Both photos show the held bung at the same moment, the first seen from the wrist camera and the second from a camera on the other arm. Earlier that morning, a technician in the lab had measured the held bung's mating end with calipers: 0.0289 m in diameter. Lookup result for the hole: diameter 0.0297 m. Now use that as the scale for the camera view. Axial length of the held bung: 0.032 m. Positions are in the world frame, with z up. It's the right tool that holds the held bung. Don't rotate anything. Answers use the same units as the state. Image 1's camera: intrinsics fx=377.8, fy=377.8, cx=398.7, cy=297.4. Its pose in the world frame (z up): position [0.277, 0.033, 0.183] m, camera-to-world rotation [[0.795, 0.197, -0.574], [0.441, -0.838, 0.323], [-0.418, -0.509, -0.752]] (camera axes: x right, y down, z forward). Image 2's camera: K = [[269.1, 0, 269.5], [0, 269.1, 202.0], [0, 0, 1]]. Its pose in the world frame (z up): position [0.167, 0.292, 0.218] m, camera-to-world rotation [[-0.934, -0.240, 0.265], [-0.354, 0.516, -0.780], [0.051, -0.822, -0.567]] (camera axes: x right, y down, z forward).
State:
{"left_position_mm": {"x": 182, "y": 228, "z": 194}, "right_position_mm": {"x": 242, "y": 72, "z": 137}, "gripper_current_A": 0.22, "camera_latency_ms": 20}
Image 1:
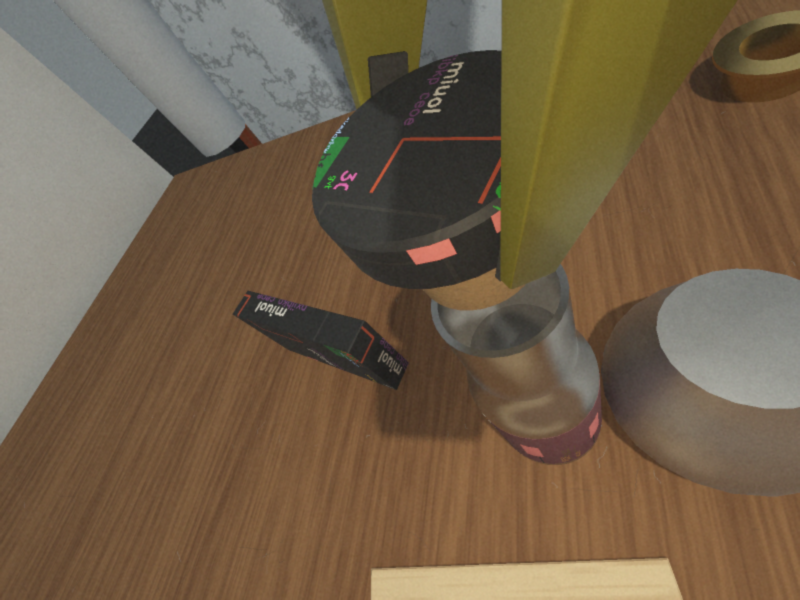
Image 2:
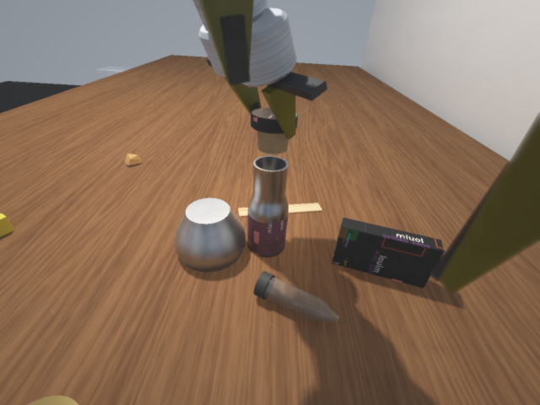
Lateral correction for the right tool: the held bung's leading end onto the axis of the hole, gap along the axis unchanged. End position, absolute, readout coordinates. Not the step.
{"x": 243, "y": 72, "z": 137}

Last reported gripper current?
0.22 A
